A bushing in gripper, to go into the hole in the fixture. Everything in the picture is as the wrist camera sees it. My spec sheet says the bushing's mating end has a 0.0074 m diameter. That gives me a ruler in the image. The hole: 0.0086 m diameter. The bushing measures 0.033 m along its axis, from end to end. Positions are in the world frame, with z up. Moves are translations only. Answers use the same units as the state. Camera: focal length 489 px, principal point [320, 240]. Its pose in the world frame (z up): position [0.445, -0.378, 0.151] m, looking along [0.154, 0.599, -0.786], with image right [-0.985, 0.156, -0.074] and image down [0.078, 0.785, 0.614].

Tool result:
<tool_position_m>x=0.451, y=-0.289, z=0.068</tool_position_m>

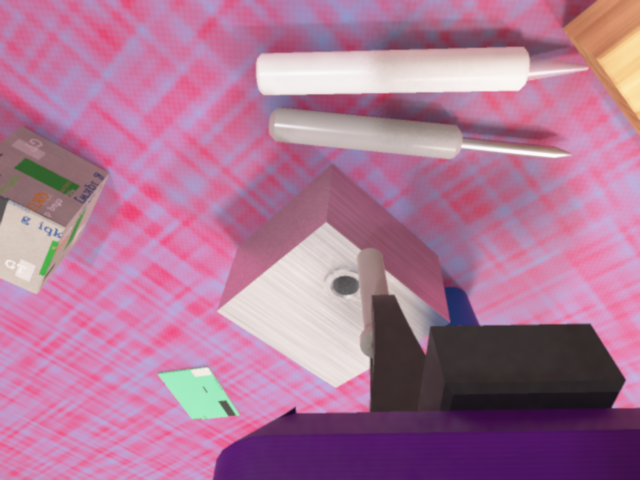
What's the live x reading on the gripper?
0.451 m

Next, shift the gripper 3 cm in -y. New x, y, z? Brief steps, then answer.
Now at x=0.451, y=-0.289, z=0.068
Move by x=0.000, y=-0.030, z=0.000
x: 0.451 + 0.000 = 0.451
y: -0.289 - 0.030 = -0.319
z: 0.068 + 0.000 = 0.068
=> x=0.451, y=-0.319, z=0.068

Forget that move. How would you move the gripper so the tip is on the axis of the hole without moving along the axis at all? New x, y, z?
x=0.460, y=-0.272, z=0.068
